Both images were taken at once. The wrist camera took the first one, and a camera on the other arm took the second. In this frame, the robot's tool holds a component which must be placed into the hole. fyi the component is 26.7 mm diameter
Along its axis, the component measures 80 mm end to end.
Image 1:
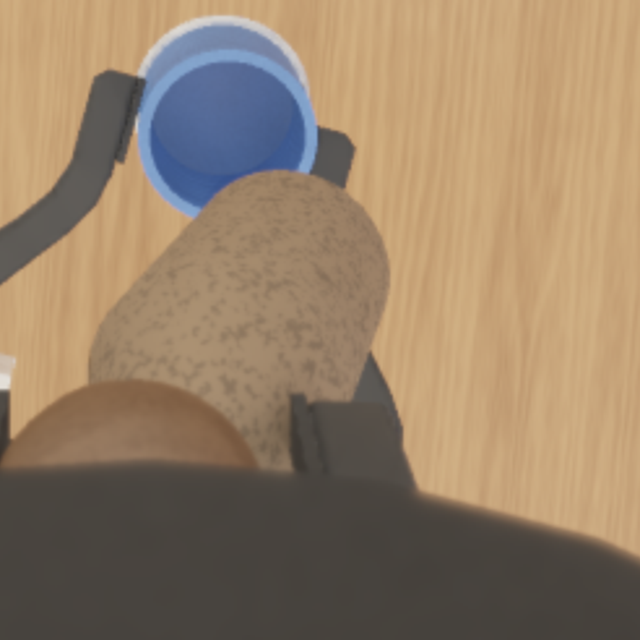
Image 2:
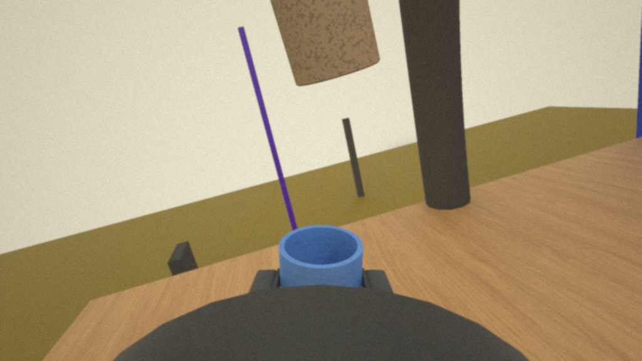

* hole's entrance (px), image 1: [227, 137]
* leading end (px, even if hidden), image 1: [287, 269]
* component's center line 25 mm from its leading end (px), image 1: [244, 339]
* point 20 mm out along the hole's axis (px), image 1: [233, 170]
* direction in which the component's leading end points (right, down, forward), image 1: [0.27, -0.16, 0.95]
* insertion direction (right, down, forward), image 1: [-0.01, -0.20, 0.98]
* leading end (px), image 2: [337, 73]
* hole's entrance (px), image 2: [320, 244]
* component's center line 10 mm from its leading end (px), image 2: [328, 39]
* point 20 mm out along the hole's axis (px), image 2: [320, 193]
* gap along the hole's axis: 60 mm
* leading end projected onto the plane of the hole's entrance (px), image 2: [334, 244]
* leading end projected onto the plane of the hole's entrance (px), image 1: [255, 147]
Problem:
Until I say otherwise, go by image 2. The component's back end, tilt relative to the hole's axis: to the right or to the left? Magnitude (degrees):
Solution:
16° left
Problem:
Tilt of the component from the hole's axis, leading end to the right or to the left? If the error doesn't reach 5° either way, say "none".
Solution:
right
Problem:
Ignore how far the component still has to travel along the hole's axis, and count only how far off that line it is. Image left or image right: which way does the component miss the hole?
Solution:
Image right
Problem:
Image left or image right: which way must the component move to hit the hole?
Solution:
Image left
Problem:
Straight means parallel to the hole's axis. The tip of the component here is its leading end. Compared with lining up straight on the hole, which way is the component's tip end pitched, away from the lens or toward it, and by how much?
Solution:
Away from the lens, 3°
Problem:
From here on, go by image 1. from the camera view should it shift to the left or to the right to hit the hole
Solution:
to the left
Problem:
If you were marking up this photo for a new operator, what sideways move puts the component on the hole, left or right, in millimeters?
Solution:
Left, 4 mm
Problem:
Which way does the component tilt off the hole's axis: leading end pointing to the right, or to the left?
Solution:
right
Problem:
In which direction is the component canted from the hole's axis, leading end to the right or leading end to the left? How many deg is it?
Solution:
16° right
